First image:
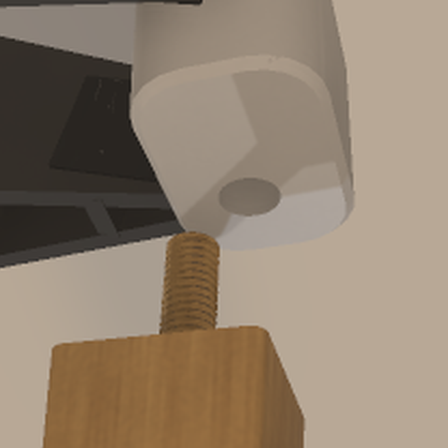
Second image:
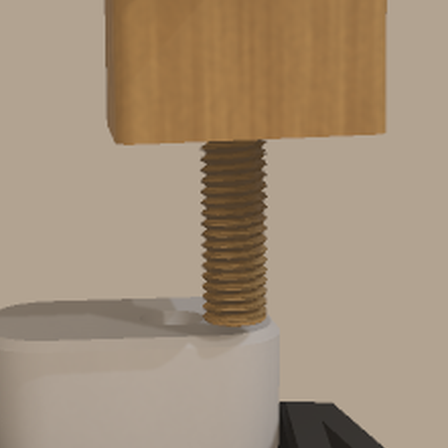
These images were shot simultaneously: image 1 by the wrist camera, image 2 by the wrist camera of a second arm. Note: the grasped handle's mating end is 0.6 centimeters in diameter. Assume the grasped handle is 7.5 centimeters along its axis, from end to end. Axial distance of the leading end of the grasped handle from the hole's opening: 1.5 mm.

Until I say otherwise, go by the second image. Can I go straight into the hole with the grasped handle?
No. Tilt the grasped handle's tail end 2 degrees away from the viewer, pivoting on its tip. Move the grasped handle 5.9 mm to the left and 6.7 mm away from the viewer. Then guide it straight in.
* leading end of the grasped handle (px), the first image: x=193, y=246
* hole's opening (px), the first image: x=249, y=197
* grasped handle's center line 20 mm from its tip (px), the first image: x=182, y=411
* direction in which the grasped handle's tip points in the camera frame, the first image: [0.06, -0.90, 0.44]
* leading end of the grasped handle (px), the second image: x=234, y=318
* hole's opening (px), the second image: x=172, y=317
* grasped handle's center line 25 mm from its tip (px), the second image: x=232, y=35
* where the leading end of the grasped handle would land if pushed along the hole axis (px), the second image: x=234, y=334
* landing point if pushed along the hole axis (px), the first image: x=193, y=235
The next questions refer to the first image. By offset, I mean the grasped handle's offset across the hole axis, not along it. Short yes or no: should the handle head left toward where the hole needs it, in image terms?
No
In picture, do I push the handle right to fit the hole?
Yes
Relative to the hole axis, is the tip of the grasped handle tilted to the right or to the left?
right
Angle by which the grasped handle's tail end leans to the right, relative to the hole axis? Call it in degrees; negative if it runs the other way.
-2
